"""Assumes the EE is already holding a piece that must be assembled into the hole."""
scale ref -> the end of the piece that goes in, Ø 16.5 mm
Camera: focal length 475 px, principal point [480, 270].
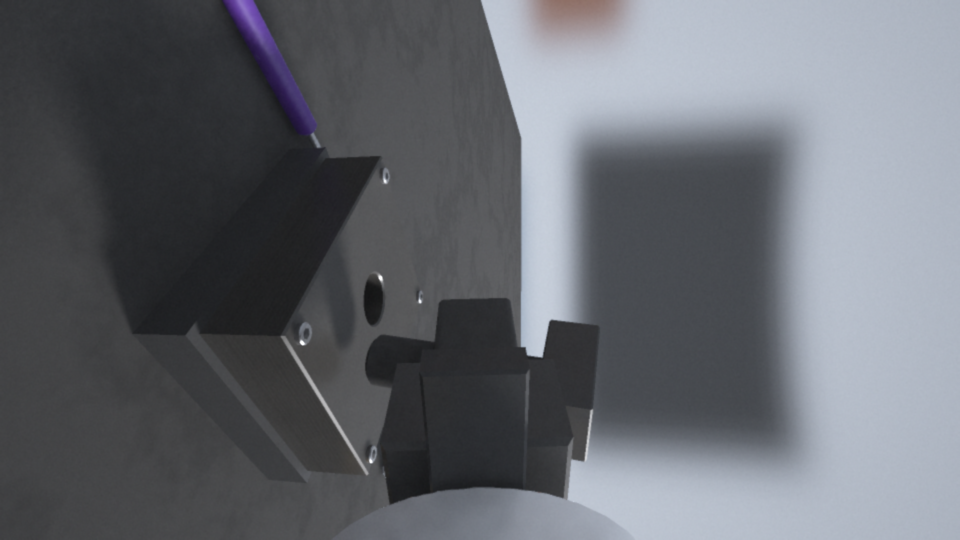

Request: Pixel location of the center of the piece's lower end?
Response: [375, 359]

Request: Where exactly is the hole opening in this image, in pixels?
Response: [375, 299]

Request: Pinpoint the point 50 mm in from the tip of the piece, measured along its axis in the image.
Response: [527, 383]

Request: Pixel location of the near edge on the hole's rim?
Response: [364, 297]

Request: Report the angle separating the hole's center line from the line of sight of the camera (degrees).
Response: 68°

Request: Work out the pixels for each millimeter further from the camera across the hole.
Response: 1.1

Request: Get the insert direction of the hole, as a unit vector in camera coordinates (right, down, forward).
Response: [-0.98, 0.00, 0.17]

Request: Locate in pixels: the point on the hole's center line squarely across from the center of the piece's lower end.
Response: [395, 299]

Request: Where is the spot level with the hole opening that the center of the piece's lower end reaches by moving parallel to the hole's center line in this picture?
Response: [352, 358]

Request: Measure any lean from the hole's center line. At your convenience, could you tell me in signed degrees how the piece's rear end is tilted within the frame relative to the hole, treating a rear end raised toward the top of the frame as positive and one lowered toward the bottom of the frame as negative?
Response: -6°

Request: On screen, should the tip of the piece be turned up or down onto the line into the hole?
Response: down

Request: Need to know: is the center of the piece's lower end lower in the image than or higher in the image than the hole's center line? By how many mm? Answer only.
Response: Lower, 20.5 mm

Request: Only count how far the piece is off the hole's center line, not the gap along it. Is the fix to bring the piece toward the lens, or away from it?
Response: Away from the lens, 16.3 mm.

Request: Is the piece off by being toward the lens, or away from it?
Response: Toward the lens, 16.3 mm.

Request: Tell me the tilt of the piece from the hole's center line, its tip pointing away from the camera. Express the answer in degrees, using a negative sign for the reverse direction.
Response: 3

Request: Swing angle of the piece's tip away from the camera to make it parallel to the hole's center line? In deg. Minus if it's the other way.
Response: -3

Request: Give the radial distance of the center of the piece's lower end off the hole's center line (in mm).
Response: 26.2 mm
